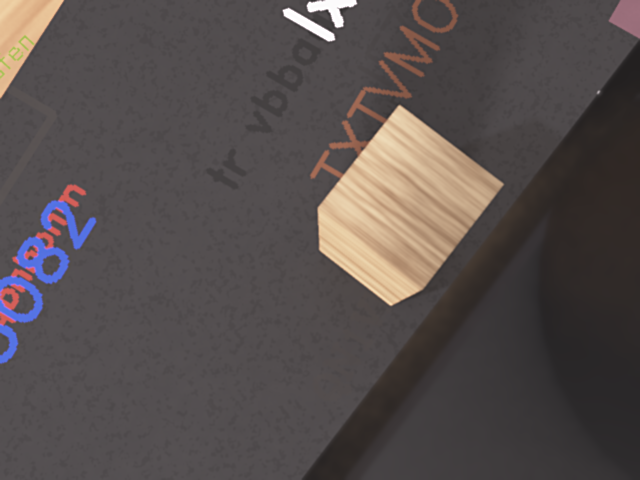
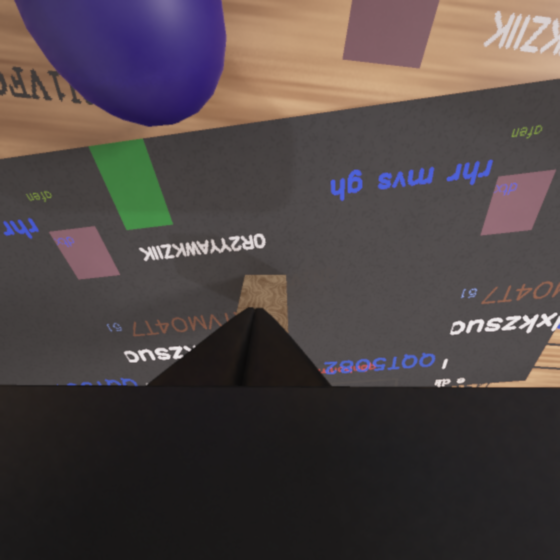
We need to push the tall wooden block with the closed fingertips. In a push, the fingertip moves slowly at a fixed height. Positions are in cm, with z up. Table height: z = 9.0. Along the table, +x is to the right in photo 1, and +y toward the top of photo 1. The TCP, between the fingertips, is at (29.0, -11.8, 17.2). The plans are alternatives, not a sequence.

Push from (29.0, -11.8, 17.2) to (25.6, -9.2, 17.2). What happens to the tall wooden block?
It starts to tip over.

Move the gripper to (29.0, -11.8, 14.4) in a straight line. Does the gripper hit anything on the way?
No.

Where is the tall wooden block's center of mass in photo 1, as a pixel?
(394, 223)

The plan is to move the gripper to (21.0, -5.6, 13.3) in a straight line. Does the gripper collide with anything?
Yes.

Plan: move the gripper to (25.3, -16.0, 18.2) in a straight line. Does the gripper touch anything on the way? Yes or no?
No

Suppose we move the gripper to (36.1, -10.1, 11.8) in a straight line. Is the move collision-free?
Yes
